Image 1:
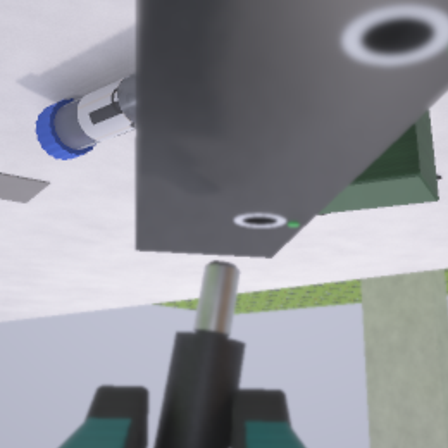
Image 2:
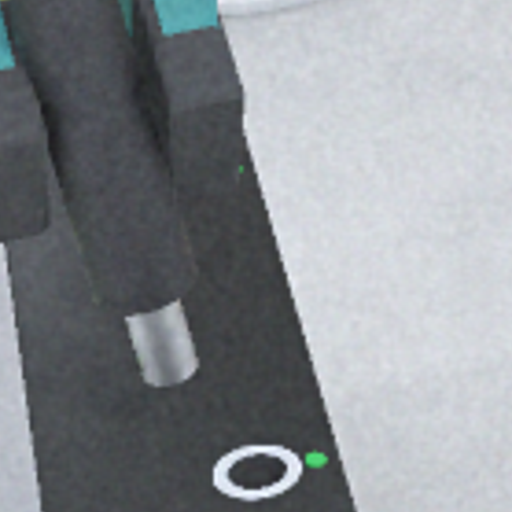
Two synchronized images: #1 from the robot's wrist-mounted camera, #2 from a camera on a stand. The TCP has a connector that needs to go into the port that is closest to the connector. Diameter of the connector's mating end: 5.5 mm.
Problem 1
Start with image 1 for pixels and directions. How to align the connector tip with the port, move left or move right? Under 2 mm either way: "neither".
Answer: Right
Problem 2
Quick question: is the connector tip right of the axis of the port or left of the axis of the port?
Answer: Left
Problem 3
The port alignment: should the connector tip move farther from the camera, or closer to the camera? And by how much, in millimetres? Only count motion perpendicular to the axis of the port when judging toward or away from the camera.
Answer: Farther, 7 mm
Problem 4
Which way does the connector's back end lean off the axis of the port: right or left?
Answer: Left
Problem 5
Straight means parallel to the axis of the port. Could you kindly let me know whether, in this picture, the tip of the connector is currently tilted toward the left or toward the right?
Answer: The tip is tilted toward the right.
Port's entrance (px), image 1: (260, 220)
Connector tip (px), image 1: (223, 263)
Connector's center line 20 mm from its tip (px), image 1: (199, 405)
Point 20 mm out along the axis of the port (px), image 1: (258, 345)
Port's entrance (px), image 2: (257, 471)
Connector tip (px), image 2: (172, 376)
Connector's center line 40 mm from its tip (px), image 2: (69, 29)
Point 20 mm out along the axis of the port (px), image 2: (237, 299)
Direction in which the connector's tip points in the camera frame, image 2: [0.20, 0.88, 0.43]
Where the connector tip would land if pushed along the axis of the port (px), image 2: (181, 449)
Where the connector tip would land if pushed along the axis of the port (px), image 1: (225, 208)
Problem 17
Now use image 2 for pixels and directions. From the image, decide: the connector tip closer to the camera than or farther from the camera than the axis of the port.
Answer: Farther
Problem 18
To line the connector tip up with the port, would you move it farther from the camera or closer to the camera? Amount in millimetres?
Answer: Closer, 6 mm
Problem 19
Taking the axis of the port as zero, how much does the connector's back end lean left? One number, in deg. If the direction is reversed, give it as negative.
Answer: 8
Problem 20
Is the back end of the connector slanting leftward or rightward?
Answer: It slants leftward.
